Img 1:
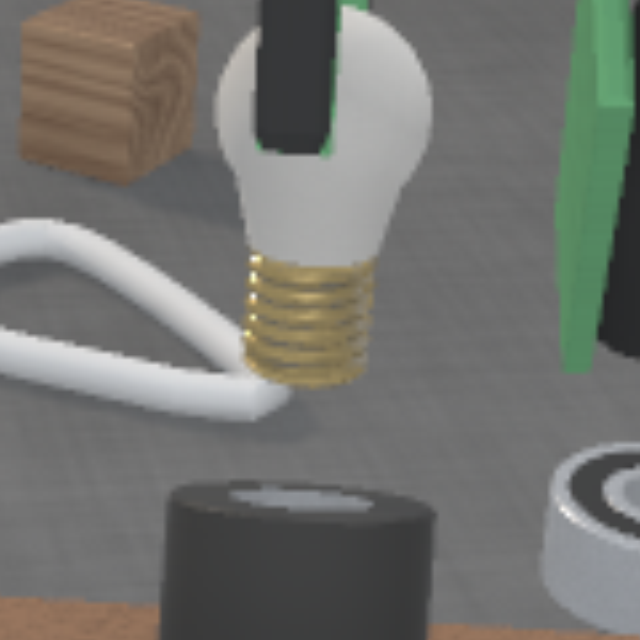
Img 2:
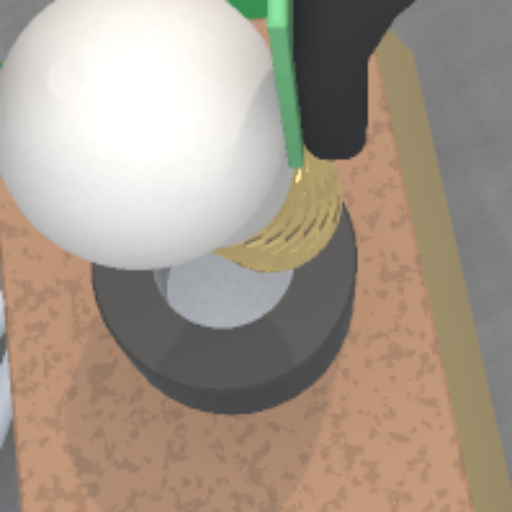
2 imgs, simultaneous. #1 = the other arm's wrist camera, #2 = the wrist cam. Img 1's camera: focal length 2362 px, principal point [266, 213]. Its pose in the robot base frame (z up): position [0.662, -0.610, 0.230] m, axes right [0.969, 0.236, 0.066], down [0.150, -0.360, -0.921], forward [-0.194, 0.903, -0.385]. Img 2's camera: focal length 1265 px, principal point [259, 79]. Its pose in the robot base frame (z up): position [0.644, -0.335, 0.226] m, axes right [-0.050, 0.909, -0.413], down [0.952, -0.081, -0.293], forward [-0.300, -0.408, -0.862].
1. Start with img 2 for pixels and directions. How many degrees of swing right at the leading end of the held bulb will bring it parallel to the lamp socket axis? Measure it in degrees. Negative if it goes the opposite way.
-20
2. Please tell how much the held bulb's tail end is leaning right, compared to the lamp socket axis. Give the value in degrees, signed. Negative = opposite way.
-20
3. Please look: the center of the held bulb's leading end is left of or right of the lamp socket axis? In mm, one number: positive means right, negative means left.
+6.4
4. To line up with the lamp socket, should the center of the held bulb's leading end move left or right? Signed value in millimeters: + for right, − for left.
-6.4
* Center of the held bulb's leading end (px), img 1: [303, 363]
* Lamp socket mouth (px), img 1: [302, 499]
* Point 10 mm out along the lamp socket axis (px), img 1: [308, 405]
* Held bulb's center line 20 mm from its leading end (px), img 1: [317, 189]
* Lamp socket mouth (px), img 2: [223, 256]
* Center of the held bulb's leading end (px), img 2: [277, 203]
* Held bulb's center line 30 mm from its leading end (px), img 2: [133, 116]
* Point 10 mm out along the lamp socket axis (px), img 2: [215, 230]
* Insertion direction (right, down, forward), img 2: [0.05, 0.38, 0.92]
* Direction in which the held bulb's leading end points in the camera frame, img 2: [0.38, 0.31, 0.88]
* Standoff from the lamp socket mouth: 13.9 mm
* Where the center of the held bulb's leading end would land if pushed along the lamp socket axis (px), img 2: [281, 241]
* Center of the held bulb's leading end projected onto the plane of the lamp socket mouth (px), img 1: [295, 491]
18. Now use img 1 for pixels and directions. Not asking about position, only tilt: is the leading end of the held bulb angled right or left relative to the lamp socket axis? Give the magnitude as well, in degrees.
Left, 1°
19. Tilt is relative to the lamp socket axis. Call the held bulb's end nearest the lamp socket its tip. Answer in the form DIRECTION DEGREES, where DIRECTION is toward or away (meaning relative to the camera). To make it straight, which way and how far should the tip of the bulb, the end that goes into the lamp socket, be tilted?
toward 20
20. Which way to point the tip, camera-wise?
Toward the camera.
